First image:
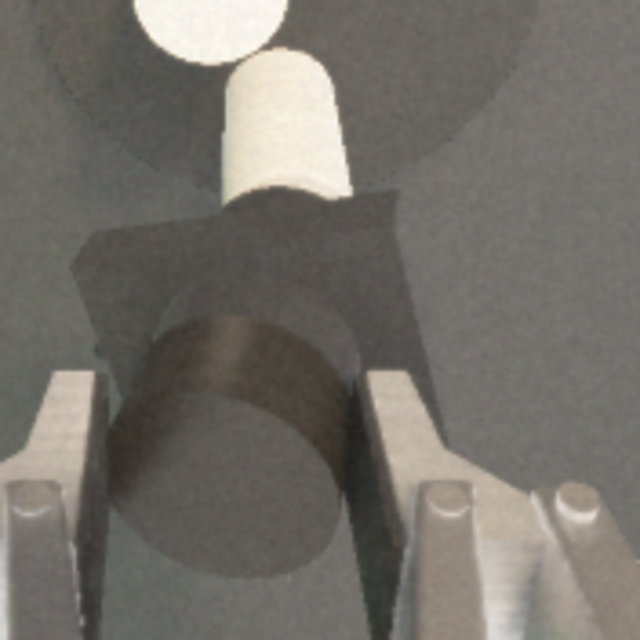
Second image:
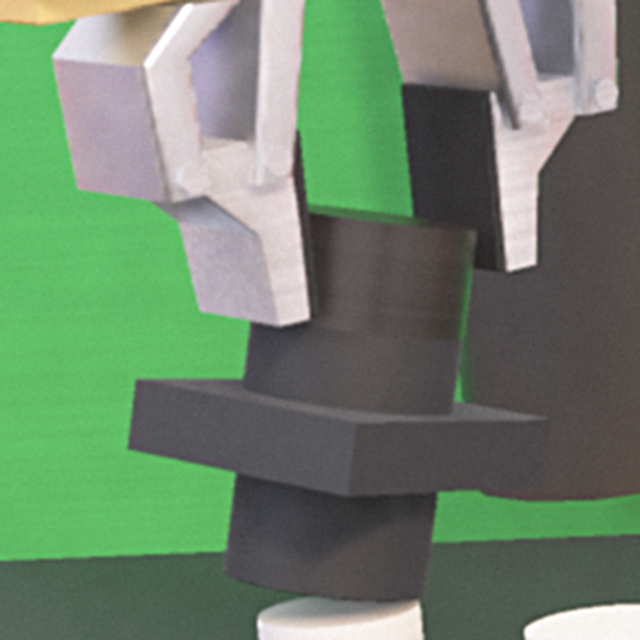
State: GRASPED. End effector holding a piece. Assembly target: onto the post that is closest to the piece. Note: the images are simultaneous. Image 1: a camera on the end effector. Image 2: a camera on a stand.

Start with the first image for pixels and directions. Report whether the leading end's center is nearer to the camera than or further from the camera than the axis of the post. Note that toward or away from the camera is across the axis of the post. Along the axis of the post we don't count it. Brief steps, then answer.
The first image: leading end at x=287, y=259, post at x=289, y=231
The second image: leading end at x=324, y=583, post at x=338, y=609
Let g be the gap along the axis, d the offset away from the first image's camera, and s the offset to the right in the first image
s ≈ -0.9 mm
In the first image it looks 5.2 mm out along the axis: 0.6 g + 0.8 d = 5.2
In the second image it looks 4.3 mm out along the axis: 0.98 g + 0.16 d - 0.14 s = 4.3
Solving: g = 3.6 mm, d = 3.8 mm
Final answer: further
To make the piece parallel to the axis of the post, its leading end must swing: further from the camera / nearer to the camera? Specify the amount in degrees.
6° nearer
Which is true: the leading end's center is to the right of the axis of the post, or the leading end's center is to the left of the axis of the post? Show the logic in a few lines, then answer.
Leading end at x=287, y=259, post at x=289, y=231
Gap along the axis ≈ 3.7 mm
Pushed straight on, it lands at x=286, y=247
Its miss has a component of 4.8 px to the left
Scale that way ≈ 5.32 px/mm
Offset = 4.8 / 5.32 = 0.9 mm
Final answer: left
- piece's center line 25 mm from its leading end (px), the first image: x=262, y=341
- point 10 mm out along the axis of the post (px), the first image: x=292, y=264
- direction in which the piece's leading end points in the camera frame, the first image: [0.25, -0.44, 0.86]
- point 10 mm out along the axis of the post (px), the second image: x=332, y=546
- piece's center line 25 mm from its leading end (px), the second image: x=344, y=425
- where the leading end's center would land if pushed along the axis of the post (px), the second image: x=326, y=606
